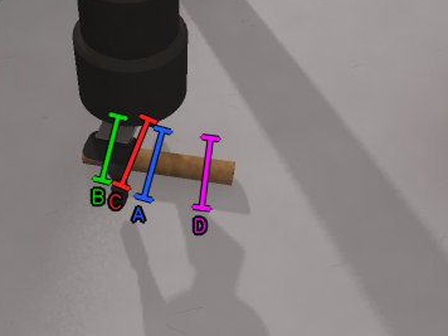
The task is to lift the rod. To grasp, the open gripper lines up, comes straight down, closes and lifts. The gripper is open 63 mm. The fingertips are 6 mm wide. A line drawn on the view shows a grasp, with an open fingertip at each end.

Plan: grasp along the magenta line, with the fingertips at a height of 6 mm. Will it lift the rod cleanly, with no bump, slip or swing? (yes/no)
yes
